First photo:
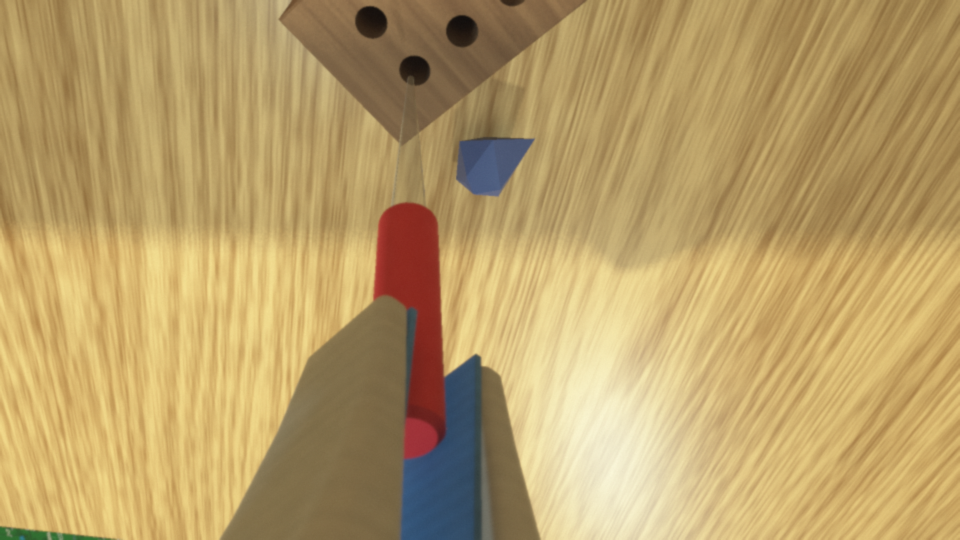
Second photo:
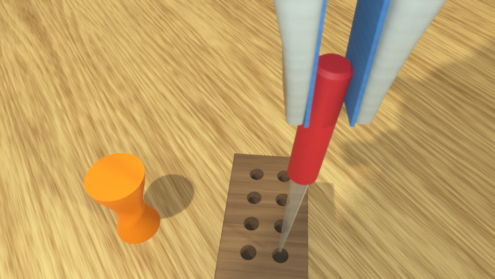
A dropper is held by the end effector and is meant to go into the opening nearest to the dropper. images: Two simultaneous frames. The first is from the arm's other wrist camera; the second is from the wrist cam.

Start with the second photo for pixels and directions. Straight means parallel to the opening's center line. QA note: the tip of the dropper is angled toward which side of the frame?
Left
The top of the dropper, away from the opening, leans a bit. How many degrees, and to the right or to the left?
5° to the right
